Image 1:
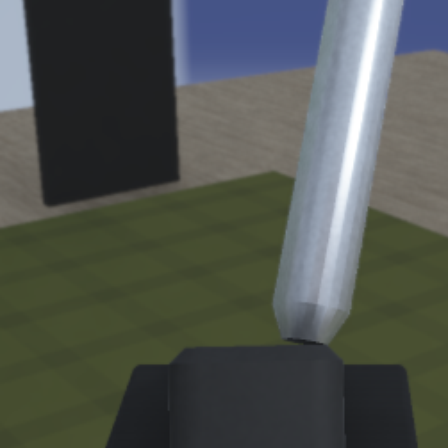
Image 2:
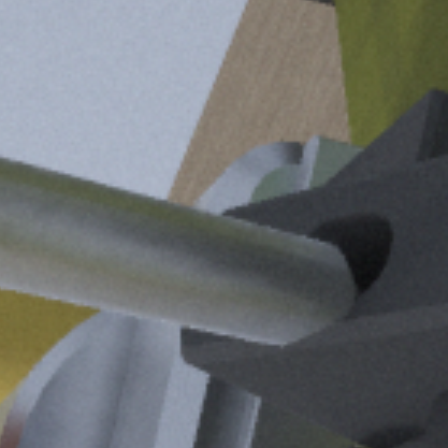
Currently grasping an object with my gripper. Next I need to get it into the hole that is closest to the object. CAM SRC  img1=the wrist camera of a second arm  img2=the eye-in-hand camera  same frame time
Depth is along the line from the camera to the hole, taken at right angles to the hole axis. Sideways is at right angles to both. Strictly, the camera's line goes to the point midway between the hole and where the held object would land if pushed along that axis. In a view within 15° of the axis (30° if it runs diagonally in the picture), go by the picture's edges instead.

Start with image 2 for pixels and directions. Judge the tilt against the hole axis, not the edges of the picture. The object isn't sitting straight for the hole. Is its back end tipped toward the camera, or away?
Toward

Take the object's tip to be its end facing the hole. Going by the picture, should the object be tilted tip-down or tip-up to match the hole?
tip-down

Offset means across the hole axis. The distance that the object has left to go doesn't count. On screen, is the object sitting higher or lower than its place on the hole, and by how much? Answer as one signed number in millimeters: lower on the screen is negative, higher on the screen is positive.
-3.9 mm

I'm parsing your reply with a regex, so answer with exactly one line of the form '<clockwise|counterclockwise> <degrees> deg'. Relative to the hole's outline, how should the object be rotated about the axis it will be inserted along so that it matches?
clockwise 19 deg
